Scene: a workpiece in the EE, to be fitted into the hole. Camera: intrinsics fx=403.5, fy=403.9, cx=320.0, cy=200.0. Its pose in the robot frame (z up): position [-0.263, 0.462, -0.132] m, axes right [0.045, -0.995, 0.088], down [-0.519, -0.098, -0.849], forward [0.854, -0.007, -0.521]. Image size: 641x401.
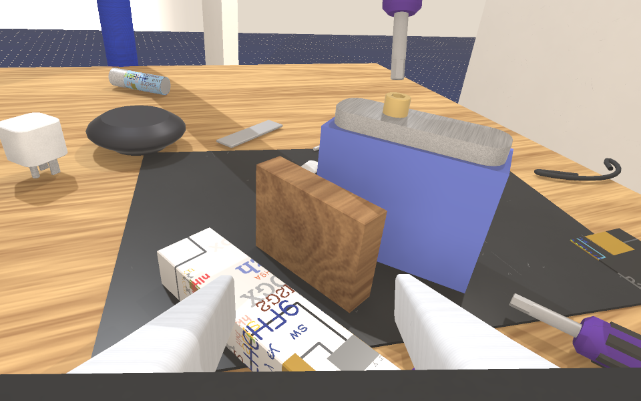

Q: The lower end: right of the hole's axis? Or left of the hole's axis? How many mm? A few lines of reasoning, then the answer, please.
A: Lower end at (397, 79), hole at (398, 95)
Gap along the axis ≈ 8.8 mm
Pushed straight in, it lands at (394, 95)
Its miss has a component of 4.1 px left
Scale that way ≈ 1.86 px/mm
Offset = 4.1 / 1.86 = 2.2 mm
=> 2.2 mm left

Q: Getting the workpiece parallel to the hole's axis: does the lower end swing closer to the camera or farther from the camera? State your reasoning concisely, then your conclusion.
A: If it were straight, the workpiece would be seen about 76° from end-on
It's seen about 96° from end-on
Its tail end leans 96 - 76 = 20° farther from the camera, so its lower end points closer to the camera
=> Farther

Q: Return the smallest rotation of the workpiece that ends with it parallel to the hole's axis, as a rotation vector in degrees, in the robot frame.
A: [4, -21, 0]

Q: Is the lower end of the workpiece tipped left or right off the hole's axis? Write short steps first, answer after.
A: Lower end at (397, 79)
30 mm back along its center line: (401, 19)
If it were straight, that would be at (408, 18)
The difference has a component of 7.6 px left
At about 2.0 px/mm, that's 7.6 / 2.0 = 3.8 mm
Its tail end leans asin(3.8 / 30) = 7° that way, so its lower end points right
=> Right

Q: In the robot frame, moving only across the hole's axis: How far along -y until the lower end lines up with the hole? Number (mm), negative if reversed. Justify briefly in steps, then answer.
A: Move right ≈ 2.2 mm, along [-0.17, -0.99, 0.00]
Move farther from the camera ≈ 1.2 mm, along [0.99, -0.17, 0.00]
y: 2.2 × -0.99 + 1.2 × -0.17 = -2.4 mm
=> 2.4

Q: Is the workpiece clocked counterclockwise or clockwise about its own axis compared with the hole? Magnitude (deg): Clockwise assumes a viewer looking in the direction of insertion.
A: Hard to tell from this view: somewhere between 28° clockwise and 5° counterclockwise. I'd look again from closer, or from another side.

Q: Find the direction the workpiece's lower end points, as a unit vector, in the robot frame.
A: [-0.36, -0.07, -0.93]
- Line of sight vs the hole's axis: 74°
